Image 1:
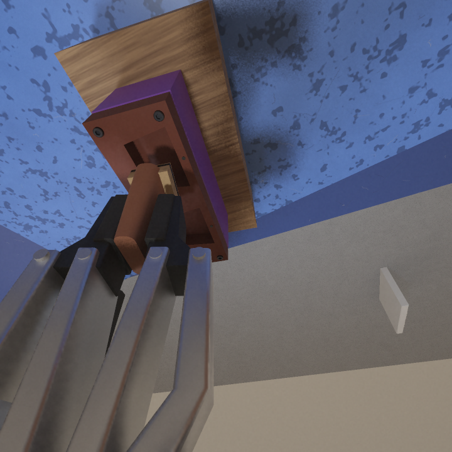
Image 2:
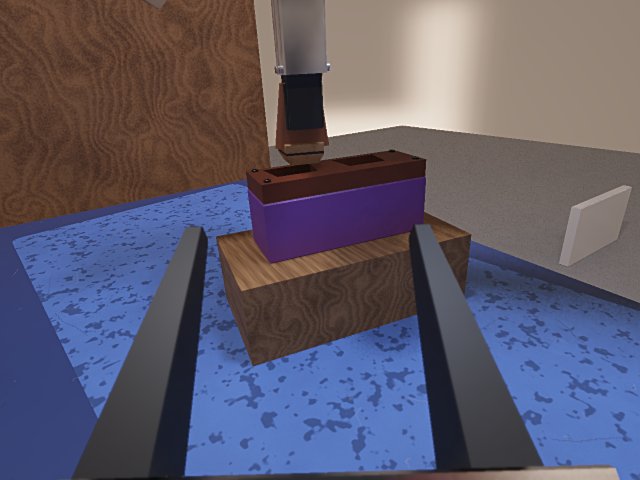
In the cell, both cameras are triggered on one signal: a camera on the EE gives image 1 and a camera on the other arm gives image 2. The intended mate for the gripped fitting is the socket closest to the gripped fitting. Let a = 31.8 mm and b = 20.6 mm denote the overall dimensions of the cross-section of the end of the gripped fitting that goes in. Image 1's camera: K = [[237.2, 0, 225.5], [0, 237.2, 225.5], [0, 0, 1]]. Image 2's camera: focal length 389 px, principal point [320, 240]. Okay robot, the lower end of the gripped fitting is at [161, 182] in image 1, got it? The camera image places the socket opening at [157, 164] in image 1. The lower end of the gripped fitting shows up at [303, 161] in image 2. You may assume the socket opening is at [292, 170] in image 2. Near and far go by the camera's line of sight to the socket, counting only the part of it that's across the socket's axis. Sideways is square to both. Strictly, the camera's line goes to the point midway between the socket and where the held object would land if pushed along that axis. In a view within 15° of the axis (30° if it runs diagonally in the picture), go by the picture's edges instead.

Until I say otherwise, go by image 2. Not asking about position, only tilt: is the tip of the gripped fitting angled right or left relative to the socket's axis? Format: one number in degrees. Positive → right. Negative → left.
-1
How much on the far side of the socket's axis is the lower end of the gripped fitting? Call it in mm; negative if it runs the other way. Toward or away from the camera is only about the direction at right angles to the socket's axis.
2.0
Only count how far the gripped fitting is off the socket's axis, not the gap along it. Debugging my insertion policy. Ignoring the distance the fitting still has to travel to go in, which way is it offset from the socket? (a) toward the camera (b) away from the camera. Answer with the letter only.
b
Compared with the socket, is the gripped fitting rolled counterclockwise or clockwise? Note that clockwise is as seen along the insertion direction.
clockwise
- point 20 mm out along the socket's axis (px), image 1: [150, 185]
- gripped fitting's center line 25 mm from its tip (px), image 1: [150, 212]
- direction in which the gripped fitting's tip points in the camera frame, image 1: [0.03, -0.72, 0.69]
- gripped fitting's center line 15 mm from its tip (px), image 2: [302, 140]
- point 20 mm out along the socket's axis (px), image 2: [289, 141]
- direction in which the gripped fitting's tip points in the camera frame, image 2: [0.03, 0.90, 0.44]
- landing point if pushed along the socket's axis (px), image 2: [303, 168]
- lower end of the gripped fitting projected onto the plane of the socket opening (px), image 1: [163, 176]
